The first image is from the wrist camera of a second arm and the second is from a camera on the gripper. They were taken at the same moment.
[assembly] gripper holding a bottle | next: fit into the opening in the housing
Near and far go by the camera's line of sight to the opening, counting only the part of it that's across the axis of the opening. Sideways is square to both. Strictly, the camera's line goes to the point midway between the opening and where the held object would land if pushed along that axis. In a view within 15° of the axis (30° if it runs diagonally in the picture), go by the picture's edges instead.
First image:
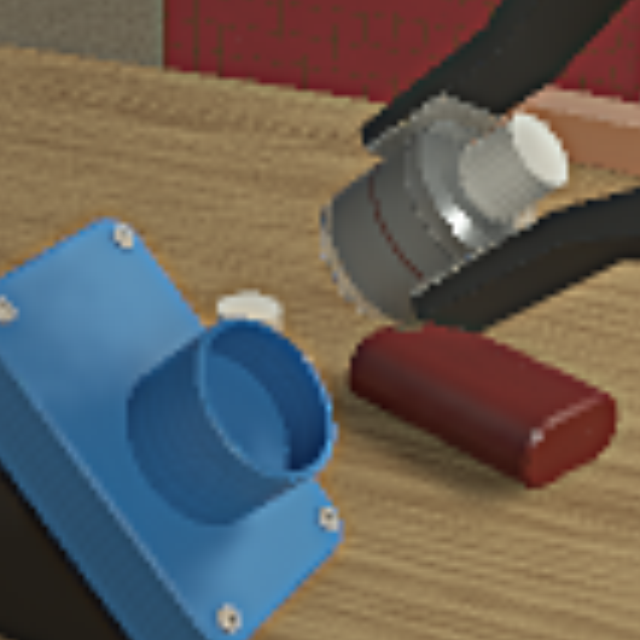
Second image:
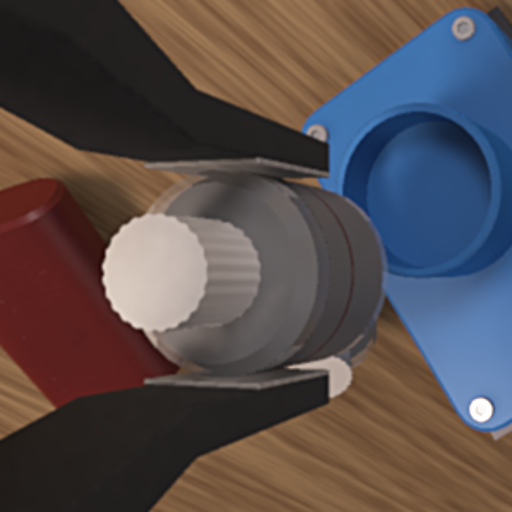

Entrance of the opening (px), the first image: (268, 397)
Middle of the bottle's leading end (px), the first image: (371, 266)
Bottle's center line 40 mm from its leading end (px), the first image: (538, 149)
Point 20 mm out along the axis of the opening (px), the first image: (345, 346)
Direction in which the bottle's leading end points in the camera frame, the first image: [-0.60, 0.44, 0.66]
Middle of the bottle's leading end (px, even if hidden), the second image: (311, 274)
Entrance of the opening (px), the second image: (415, 190)
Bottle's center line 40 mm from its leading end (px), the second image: (155, 272)
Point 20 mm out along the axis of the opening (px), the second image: (371, 179)
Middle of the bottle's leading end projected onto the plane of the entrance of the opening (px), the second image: (369, 273)
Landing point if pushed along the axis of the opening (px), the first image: (284, 326)
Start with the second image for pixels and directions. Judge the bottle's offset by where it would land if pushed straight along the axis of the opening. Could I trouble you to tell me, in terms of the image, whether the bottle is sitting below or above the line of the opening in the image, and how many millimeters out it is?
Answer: Below, 16.0 mm
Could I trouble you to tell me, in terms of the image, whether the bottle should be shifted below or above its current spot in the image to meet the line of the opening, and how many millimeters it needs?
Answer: Above, 16.0 mm
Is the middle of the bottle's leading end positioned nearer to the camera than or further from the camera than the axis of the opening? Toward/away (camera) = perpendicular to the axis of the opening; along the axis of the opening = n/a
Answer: Further
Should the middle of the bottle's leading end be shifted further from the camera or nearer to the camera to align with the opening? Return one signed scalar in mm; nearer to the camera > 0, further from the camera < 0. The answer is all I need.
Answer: 7.1
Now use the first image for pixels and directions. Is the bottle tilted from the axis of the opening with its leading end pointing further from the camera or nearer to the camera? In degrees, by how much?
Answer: Further, 1°
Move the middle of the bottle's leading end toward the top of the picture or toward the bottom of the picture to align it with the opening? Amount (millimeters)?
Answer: Down, 8.8 mm
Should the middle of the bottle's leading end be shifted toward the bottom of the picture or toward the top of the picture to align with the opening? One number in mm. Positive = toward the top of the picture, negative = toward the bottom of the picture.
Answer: -8.8
